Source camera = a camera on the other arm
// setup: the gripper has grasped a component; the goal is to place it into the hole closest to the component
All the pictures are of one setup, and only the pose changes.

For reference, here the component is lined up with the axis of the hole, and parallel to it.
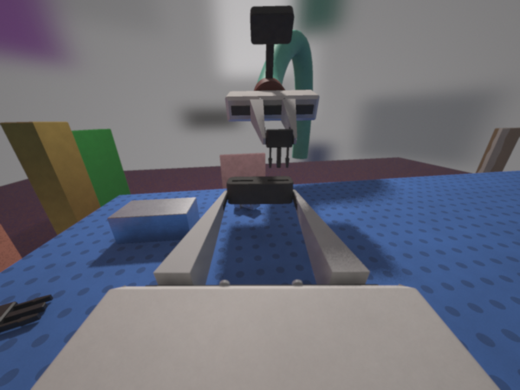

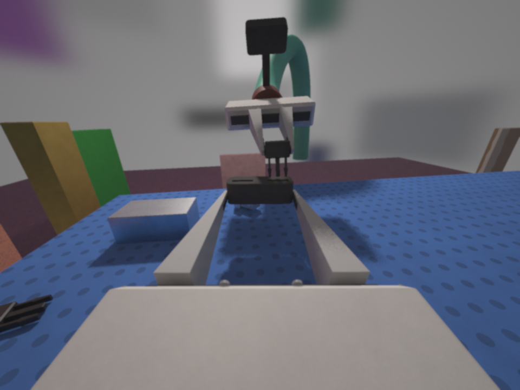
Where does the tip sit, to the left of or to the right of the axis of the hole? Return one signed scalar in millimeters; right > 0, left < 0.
-0.5

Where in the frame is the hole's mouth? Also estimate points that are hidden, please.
(278,180)

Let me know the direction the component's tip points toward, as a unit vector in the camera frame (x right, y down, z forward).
[0.06, 0.92, 0.38]

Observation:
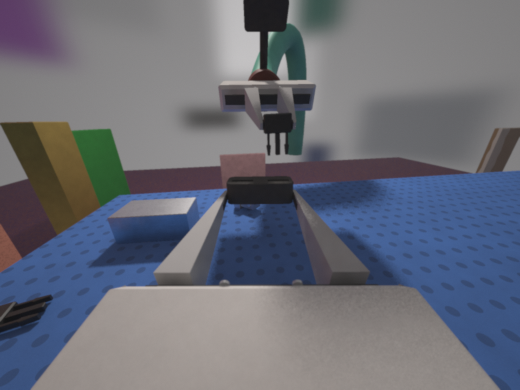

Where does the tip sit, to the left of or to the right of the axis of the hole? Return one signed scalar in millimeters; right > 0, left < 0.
-1.2

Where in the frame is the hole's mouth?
(278,180)

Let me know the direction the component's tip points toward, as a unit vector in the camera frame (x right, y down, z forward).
[0.05, 0.92, 0.38]

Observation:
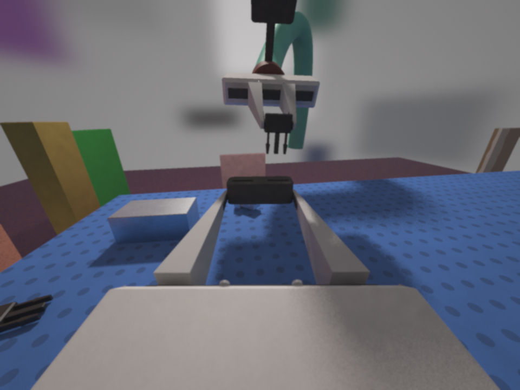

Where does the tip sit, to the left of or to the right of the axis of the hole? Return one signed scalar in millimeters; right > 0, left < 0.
-3.0

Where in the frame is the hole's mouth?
(278,180)

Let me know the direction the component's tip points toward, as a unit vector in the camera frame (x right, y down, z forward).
[-0.03, 0.90, 0.43]

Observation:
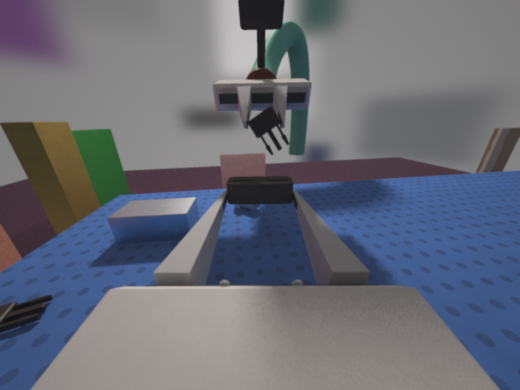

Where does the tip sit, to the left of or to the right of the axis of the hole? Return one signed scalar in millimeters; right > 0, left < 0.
+1.1

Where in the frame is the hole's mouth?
(278,180)

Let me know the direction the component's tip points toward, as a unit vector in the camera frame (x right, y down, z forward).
[0.54, 0.78, 0.31]

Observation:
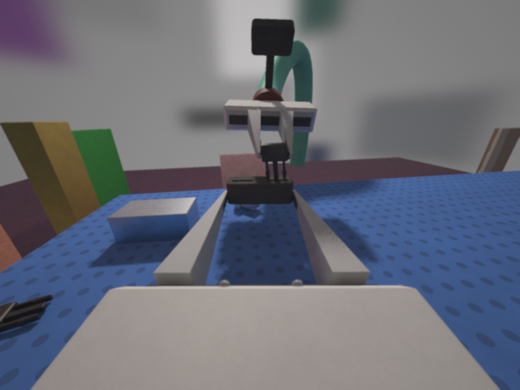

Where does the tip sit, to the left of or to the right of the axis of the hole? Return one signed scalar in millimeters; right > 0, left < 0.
-1.6

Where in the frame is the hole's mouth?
(278,180)

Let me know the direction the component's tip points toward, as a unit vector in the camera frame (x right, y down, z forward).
[0.13, 0.85, 0.51]

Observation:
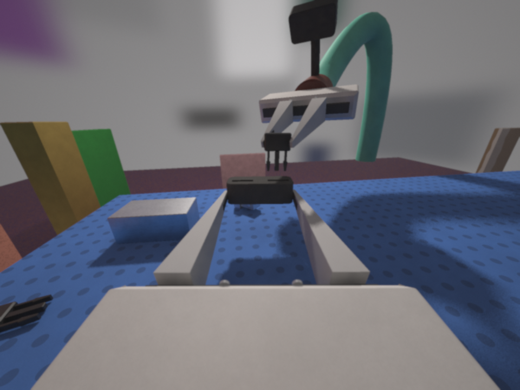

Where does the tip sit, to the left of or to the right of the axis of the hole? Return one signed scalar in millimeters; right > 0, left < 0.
-2.0

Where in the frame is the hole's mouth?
(278,180)

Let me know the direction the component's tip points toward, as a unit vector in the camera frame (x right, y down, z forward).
[0.00, 0.92, 0.39]

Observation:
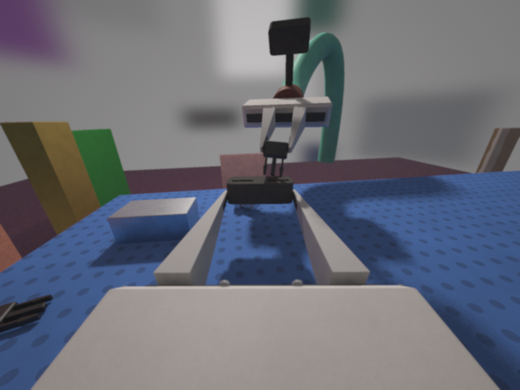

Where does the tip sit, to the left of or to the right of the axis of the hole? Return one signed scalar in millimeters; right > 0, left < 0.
-5.9

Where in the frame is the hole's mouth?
(278,180)

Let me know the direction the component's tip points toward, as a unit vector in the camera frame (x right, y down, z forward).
[-0.14, 0.97, -0.18]
